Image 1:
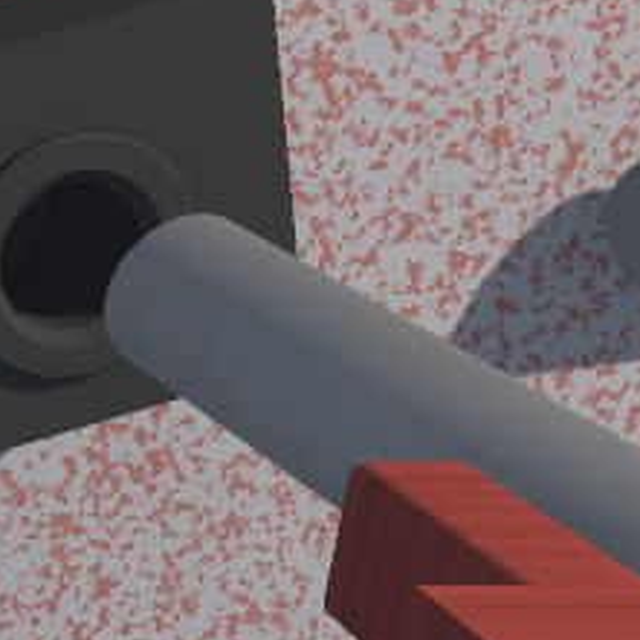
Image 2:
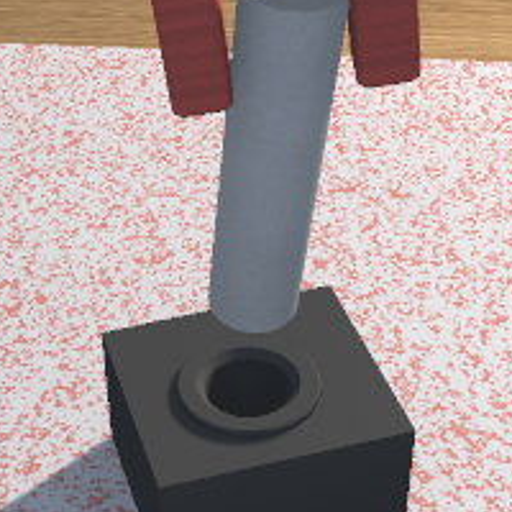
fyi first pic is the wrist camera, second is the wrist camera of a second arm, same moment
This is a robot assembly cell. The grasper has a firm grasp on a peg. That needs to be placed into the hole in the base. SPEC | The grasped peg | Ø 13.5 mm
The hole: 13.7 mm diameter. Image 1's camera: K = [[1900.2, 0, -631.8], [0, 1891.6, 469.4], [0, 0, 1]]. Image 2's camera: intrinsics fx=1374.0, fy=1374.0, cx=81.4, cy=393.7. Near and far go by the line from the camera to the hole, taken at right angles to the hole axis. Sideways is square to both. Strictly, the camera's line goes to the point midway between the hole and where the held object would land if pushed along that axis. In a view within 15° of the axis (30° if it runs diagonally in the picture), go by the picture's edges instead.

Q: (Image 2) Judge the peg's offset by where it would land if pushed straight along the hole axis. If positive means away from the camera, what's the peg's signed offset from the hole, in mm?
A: +1 mm
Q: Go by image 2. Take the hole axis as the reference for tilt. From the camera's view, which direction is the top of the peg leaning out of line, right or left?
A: Right
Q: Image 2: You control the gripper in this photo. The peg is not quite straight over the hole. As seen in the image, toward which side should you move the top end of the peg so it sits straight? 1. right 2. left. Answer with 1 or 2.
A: 2
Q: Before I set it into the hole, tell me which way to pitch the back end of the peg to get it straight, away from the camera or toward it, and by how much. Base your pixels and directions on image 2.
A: Away from the camera by 8°
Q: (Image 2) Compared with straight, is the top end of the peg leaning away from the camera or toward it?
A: Toward
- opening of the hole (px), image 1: (78, 259)
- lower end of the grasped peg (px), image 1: (180, 292)
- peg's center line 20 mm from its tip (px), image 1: (338, 392)
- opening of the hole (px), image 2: (248, 381)
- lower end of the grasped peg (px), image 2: (252, 299)
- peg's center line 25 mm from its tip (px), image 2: (269, 173)
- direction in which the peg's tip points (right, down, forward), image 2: [0.01, 0.63, 0.78]
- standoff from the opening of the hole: 16 mm
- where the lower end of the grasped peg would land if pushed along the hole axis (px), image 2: (252, 377)
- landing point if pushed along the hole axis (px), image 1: (87, 250)
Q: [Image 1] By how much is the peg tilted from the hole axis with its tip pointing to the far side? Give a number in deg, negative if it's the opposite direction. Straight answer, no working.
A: -8
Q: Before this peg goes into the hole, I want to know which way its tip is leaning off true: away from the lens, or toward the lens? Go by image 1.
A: Toward the lens
